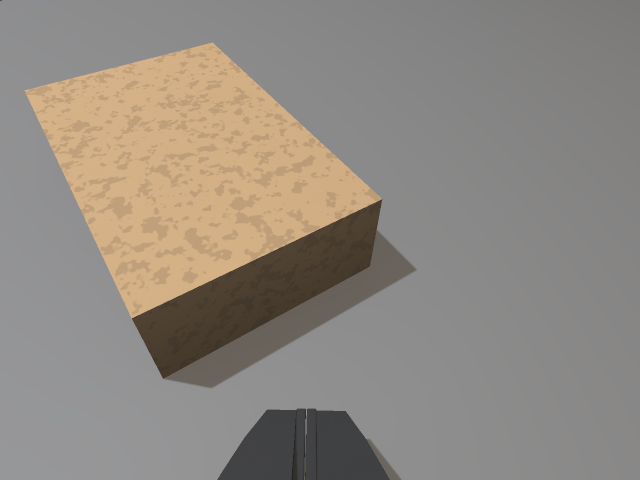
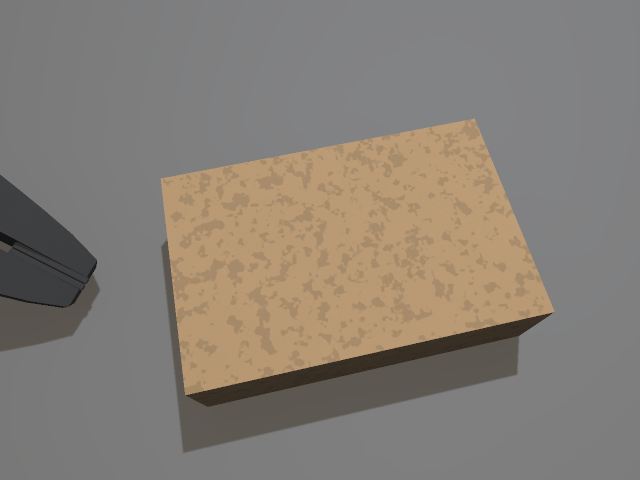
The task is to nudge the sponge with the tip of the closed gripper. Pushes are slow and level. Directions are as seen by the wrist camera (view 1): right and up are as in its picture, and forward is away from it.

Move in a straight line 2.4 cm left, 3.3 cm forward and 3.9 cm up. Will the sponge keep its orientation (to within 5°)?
Yes.

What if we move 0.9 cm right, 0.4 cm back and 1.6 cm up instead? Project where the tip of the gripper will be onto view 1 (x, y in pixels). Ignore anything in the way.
(345, 370)

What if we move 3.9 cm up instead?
(305, 262)
